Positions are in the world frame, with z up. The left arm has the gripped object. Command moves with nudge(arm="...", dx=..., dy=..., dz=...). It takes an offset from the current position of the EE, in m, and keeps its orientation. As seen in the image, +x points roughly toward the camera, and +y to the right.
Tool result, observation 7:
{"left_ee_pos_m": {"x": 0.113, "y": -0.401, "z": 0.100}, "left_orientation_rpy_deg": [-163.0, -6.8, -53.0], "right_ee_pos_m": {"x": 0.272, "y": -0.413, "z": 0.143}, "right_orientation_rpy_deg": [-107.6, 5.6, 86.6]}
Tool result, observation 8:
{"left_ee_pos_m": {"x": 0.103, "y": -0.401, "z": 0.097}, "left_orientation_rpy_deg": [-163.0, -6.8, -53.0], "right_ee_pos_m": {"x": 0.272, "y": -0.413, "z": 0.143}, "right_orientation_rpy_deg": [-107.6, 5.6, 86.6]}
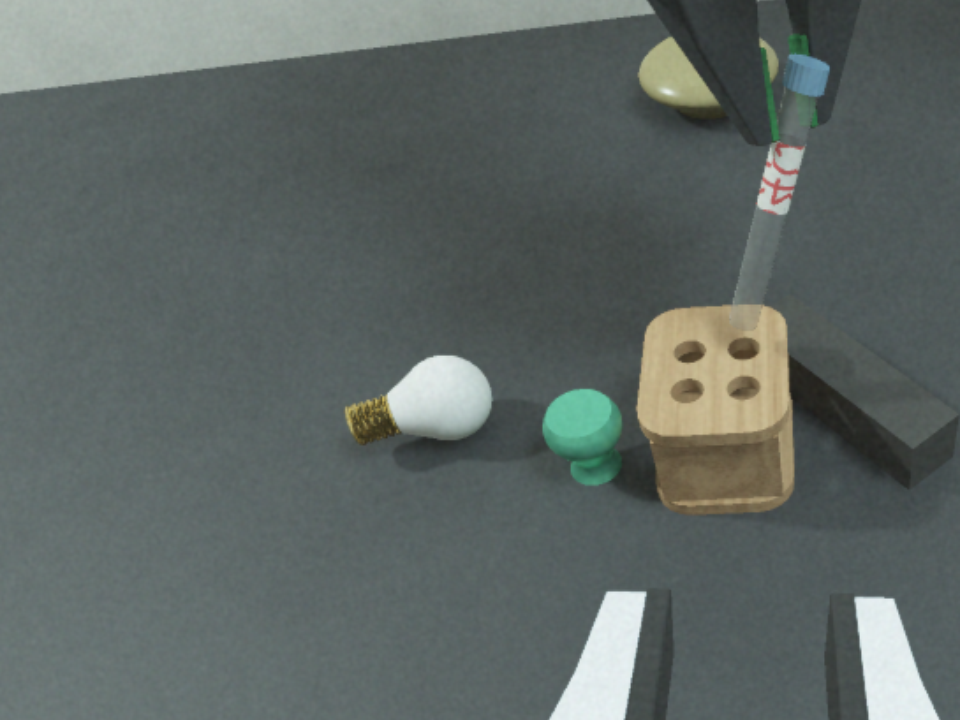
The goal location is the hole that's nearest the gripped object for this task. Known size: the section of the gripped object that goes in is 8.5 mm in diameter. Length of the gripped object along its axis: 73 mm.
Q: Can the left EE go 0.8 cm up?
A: nudge(arm="left", dx=0.000, dy=0.000, dz=0.008)
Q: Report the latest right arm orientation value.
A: [-107.6, 5.6, 86.6]
